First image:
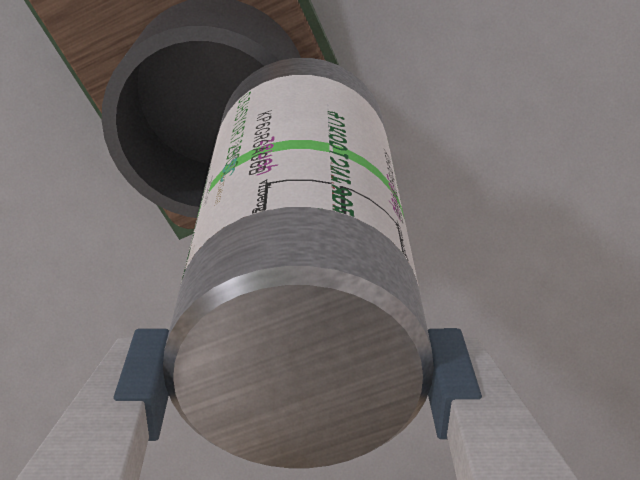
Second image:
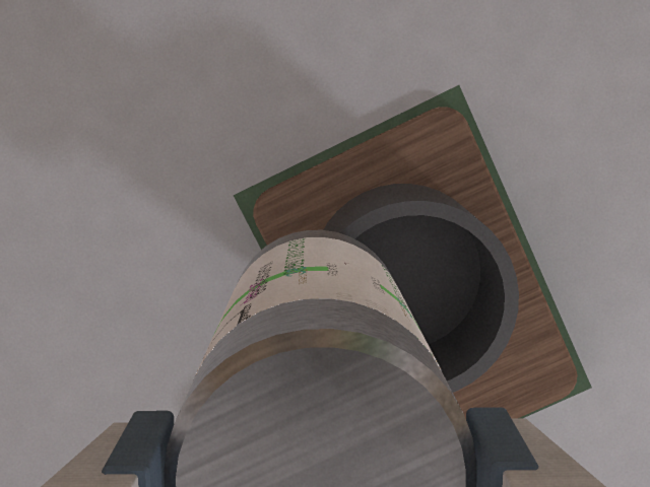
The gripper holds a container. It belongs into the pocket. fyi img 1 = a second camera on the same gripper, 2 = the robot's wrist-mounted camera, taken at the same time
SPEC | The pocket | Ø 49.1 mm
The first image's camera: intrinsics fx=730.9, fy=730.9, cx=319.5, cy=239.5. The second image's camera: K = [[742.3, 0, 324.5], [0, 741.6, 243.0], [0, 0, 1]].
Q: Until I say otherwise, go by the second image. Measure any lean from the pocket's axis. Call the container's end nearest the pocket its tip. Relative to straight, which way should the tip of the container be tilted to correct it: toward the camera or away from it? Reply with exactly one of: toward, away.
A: toward
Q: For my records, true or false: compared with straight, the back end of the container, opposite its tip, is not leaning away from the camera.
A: True
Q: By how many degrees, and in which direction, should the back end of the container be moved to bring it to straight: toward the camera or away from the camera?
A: 2.6°, away from the camera
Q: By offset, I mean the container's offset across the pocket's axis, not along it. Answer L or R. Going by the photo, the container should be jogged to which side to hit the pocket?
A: R
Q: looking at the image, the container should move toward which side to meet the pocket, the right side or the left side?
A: the right side
